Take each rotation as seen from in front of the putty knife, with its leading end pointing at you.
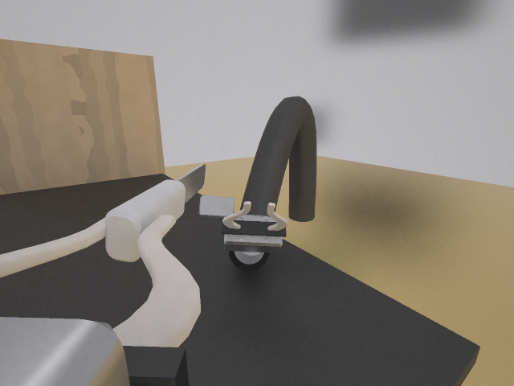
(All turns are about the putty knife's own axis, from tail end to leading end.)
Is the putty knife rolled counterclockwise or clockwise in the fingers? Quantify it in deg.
Counterclockwise, 8.3°
